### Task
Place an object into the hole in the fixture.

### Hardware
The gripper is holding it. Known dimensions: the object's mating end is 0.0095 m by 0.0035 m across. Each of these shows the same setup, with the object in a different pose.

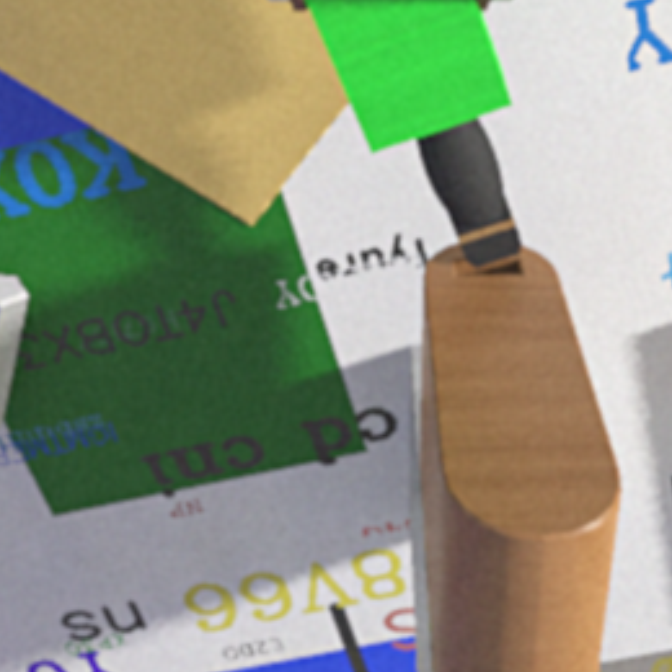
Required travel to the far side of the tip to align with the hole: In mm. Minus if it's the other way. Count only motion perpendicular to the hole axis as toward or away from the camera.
-0.7

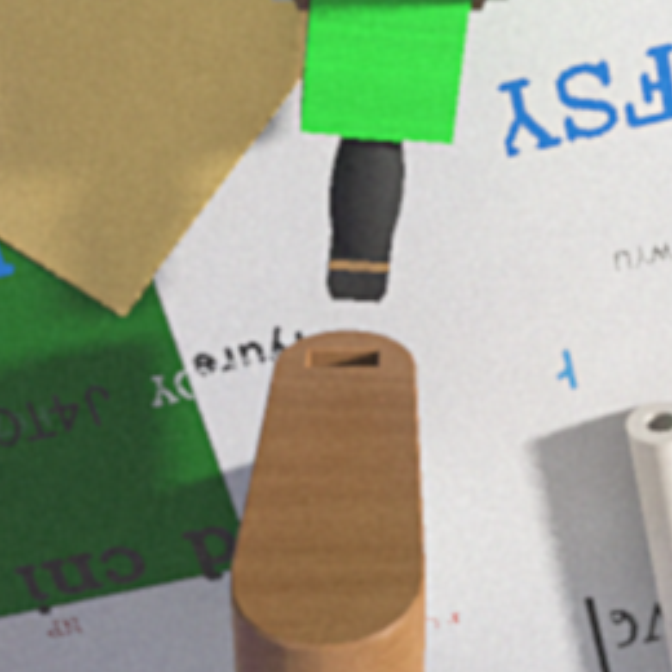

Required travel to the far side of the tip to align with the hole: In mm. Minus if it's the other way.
-4.2

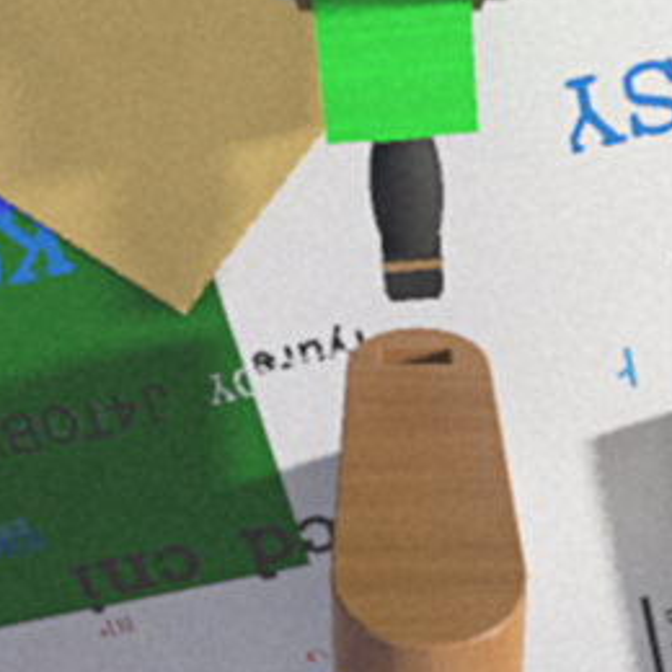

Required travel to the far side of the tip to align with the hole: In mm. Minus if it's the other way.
-5.5

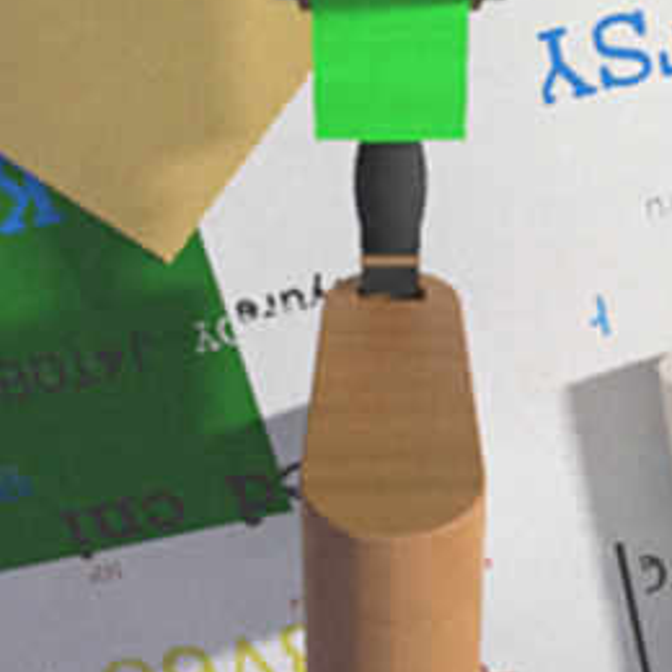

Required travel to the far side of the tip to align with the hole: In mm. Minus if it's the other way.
0.0

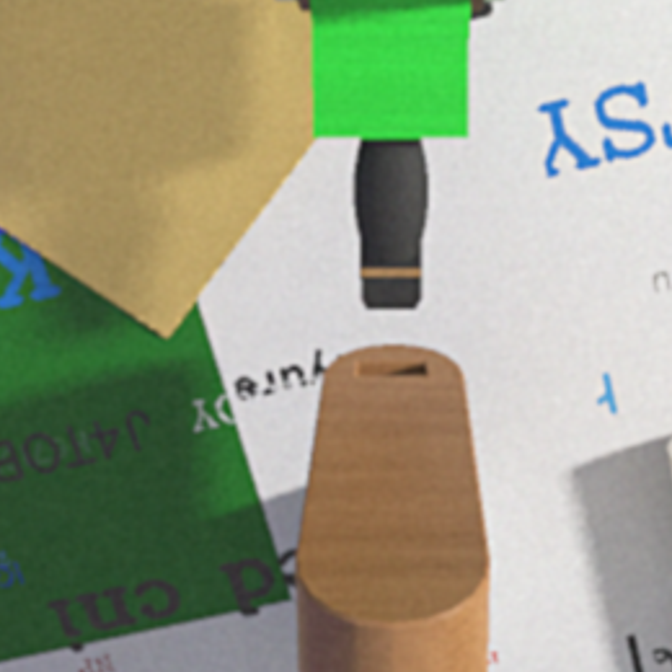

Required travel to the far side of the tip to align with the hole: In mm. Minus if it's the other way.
+0.3
